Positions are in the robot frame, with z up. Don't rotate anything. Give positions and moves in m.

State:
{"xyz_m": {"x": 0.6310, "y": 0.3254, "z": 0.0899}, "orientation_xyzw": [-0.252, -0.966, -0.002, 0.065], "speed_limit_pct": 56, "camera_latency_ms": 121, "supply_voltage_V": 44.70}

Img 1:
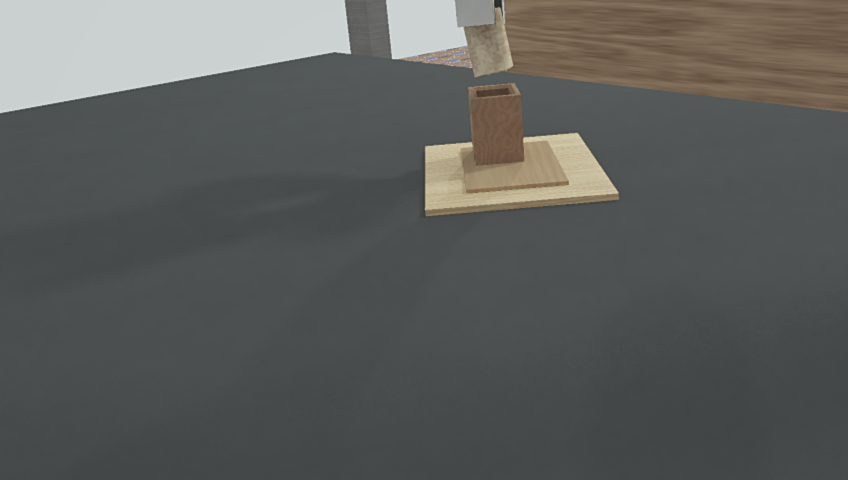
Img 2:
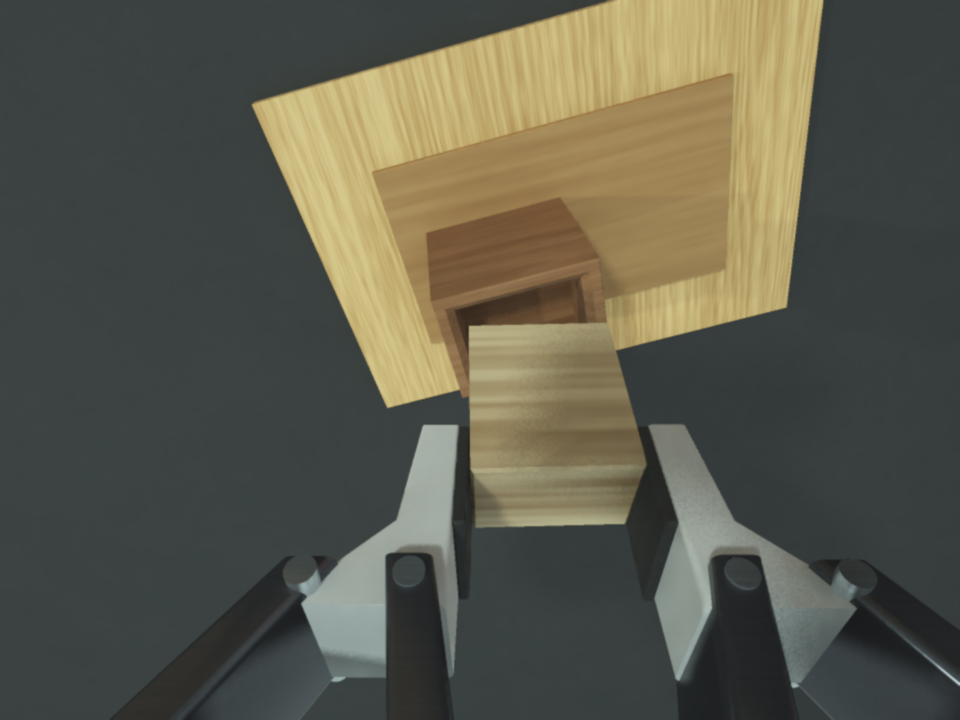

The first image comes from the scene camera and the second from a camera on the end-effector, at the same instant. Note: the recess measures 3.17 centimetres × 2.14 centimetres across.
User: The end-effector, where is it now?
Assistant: {"x": 0.6310, "y": 0.3254, "z": 0.0899}
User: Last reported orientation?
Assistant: [-0.252, -0.966, -0.002, 0.065]
